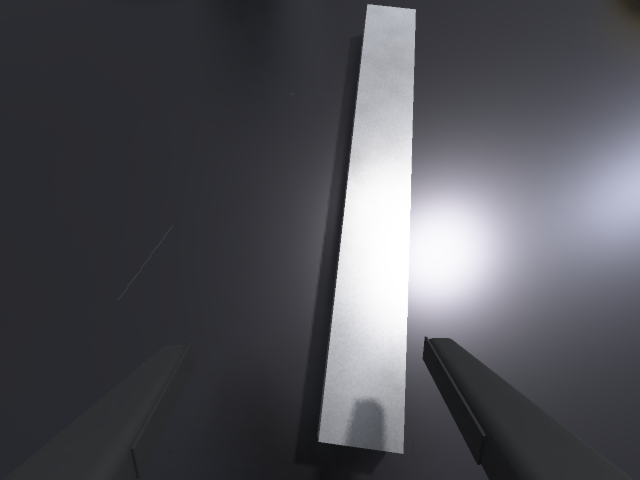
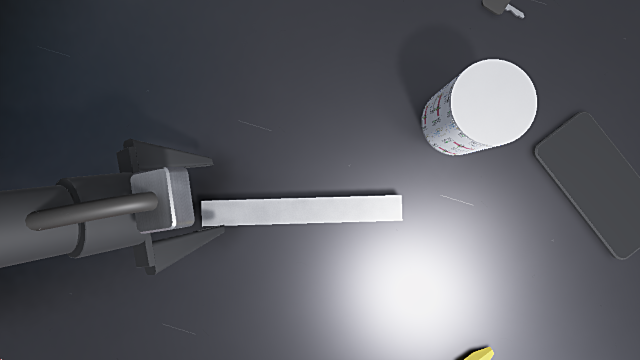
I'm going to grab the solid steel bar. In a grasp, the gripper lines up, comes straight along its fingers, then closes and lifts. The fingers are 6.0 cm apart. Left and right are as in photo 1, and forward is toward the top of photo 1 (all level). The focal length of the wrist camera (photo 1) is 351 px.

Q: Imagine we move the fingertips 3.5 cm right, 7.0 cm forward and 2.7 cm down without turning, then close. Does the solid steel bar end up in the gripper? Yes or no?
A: No

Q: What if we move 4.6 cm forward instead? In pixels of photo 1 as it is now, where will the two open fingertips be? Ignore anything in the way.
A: (214, 197) and (406, 194)

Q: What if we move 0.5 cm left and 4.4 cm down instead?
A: (216, 365) and (376, 360)
